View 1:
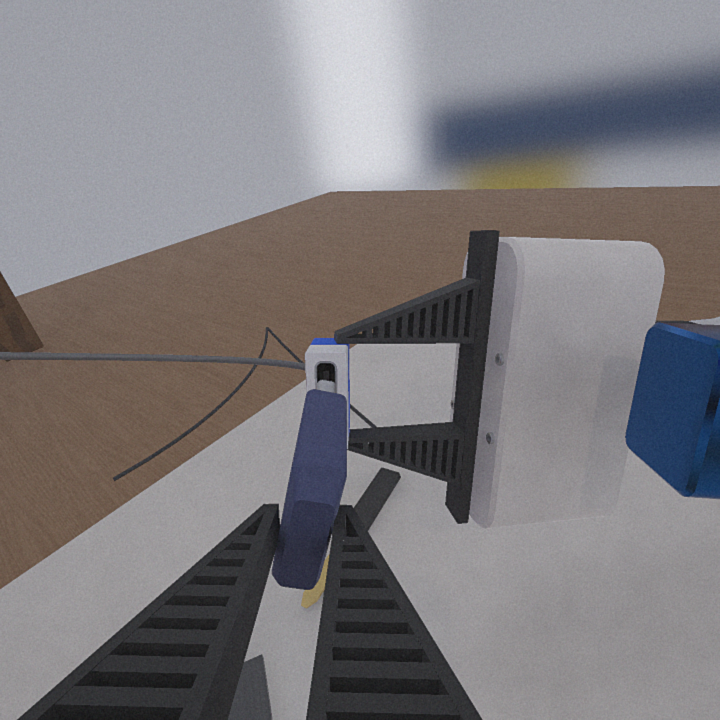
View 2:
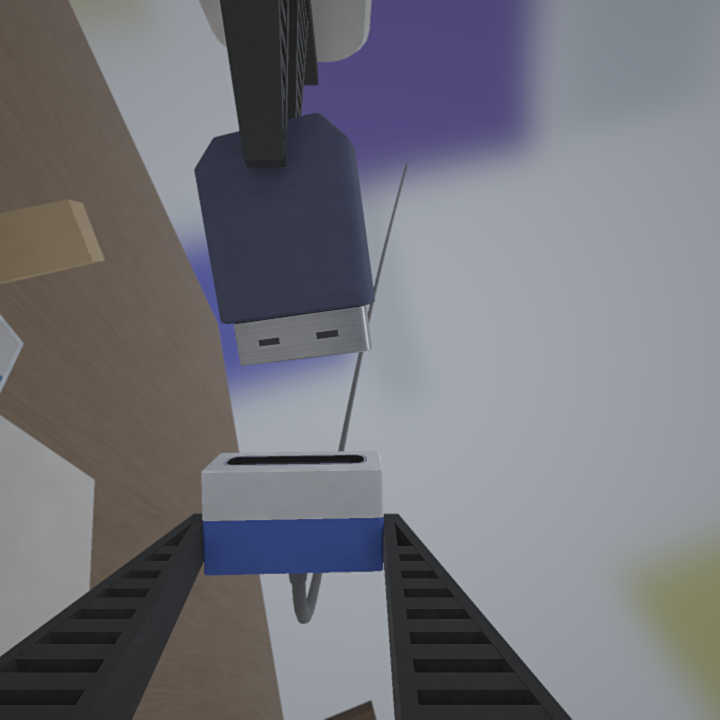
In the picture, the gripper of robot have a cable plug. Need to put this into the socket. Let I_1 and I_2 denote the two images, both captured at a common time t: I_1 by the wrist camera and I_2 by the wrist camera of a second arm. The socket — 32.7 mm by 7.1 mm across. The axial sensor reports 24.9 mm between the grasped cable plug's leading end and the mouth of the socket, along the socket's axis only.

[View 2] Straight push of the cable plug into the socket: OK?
No. Tilt the cable plug's back end 8 degrees right and 2 degrees farther from the camera, pivoting on its tip. Roll it 13 degrees counterclockwise, as seen from its back end. Move the cable plug 2.5 mm left. Then slide it straight in.

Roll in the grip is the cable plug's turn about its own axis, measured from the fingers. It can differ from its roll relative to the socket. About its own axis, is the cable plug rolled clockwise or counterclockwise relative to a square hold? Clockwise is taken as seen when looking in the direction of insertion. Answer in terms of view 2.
clockwise
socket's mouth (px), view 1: (326, 403)
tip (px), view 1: (318, 423)
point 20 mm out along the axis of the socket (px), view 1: (320, 424)
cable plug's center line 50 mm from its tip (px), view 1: (305, 542)
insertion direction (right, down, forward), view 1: [0.03, -0.27, 0.96]
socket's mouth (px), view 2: (296, 460)
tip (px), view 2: (305, 357)
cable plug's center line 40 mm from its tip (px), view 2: (279, 185)
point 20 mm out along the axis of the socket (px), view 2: (295, 377)
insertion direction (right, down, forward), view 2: [0.01, 1.00, 0.05]
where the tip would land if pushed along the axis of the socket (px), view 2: (306, 459)
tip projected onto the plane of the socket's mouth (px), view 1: (326, 397)

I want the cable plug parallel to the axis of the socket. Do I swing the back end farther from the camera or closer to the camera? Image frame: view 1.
closer

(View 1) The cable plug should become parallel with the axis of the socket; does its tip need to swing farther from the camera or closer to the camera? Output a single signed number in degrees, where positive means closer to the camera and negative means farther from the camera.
-6
